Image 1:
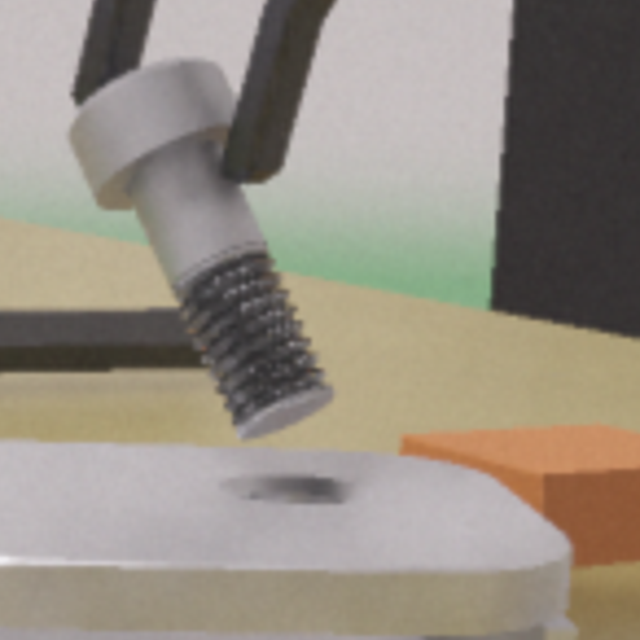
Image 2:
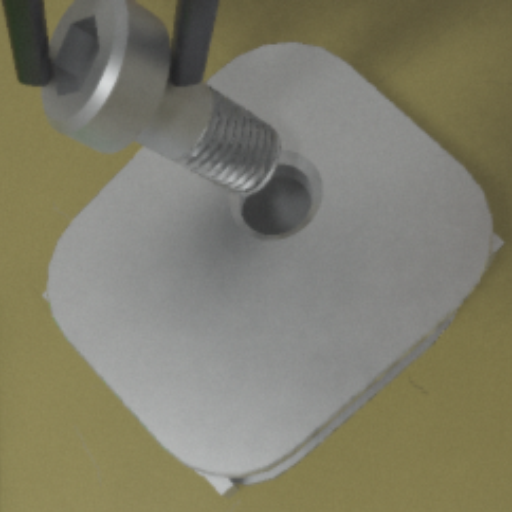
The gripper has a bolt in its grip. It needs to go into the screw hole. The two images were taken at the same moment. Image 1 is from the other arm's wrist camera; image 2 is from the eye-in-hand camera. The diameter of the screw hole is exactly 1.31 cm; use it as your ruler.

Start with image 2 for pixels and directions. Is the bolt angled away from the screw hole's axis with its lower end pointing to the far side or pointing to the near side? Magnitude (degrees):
near side, 4 deg
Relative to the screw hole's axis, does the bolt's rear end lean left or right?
left
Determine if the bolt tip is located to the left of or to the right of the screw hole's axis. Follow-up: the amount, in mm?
left, 3.0 mm
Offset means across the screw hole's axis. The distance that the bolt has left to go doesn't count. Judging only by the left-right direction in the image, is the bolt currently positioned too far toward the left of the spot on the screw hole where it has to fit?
Yes
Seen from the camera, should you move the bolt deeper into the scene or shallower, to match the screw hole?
Shallower
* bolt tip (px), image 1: (287, 417)
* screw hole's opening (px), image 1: (294, 488)
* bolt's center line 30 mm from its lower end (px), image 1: (175, 171)
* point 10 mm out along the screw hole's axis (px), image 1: (299, 395)
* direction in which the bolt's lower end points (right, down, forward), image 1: [0.41, 0.91, -0.11]
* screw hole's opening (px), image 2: (275, 195)
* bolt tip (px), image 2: (254, 161)
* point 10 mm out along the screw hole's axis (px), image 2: (273, 167)
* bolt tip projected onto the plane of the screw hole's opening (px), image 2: (256, 181)
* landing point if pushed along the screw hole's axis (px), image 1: (284, 481)
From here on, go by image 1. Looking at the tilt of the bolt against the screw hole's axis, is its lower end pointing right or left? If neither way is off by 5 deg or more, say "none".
right
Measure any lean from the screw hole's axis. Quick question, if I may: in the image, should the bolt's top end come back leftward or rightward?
It should come back 27° rightward.
